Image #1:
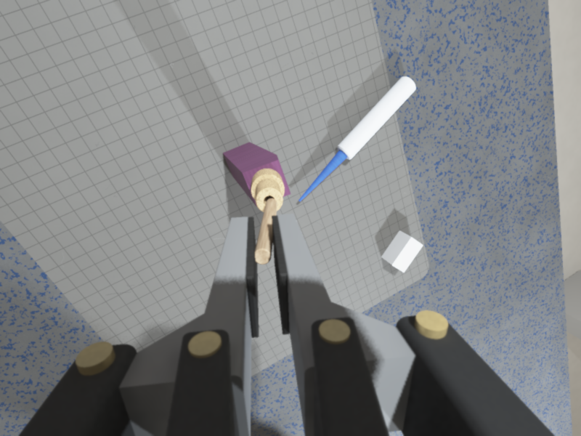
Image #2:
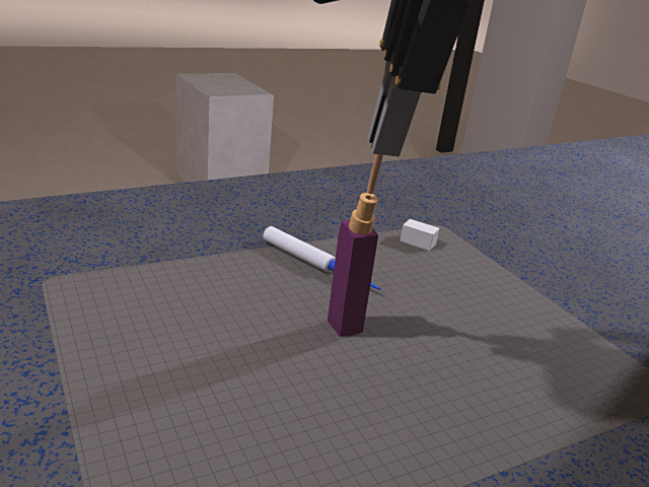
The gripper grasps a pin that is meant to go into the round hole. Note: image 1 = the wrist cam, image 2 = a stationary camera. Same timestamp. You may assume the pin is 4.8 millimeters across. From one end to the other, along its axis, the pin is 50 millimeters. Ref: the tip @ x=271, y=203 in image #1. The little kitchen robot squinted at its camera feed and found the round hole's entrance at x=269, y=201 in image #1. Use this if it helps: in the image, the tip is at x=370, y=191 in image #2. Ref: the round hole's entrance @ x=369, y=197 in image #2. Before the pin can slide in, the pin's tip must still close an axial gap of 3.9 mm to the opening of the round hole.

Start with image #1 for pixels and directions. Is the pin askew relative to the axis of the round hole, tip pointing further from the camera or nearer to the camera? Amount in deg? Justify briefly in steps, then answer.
If it were straight, the pin would be seen about 21° from end-on
It's seen about 17° from end-on
Its rear end leans 21 - 17 = 4° nearer to the camera, so its tip points further from the camera
=> 4° further
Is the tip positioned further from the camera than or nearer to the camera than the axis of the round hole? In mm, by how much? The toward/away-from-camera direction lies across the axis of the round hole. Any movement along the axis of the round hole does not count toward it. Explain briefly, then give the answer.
Image #1: tip at x=271, y=203, round hole at x=269, y=201
Image #2: tip at x=370, y=191, round hole at x=369, y=197
Let g be the gap along the axis, d the offset away from image #1's camera, and s the offset to the right in image #1
s ≈ 0.8 mm
In image #1 it looks 1.2 mm out along the axis: 0.35 g + 0.94 d - 0.01 s = 1.2
In image #2 it looks 3.7 mm out along the axis: 0.84 g + 0.22 d + 0.49 s = 3.7
Solving: g = 4.0 mm, d = -0.2 mm
=> 0.2 mm nearer
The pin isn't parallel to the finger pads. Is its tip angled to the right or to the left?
Right
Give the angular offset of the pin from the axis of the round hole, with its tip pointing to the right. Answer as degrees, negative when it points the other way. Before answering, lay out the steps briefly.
Tip at x=271, y=203
50 mm back along its center line: x=262, y=256
If it were straight, that would be at x=281, y=267
The difference has a component of 16.9 px to the left
At about 3.65 px/mm, that's 16.9 / 3.65 = 4.6 mm
Its rear end leans asin(4.6 / 50) = 5° that way, so its tip points to the right
=> +5
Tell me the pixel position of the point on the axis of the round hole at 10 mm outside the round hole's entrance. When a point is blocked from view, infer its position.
x=270, y=209
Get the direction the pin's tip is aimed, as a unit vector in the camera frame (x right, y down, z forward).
[-0.01, -0.33, 0.94]
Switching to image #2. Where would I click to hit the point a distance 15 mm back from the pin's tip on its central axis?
x=374, y=173
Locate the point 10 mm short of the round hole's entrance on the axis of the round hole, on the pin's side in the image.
x=373, y=184
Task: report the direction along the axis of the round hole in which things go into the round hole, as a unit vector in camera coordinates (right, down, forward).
[-0.20, 0.76, 0.61]
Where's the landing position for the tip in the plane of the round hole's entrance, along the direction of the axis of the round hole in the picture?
x=368, y=196
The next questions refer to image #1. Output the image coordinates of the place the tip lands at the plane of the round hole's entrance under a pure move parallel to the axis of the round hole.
x=271, y=200
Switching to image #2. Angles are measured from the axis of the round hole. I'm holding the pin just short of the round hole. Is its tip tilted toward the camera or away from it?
Away from the camera.
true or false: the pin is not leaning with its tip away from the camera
false
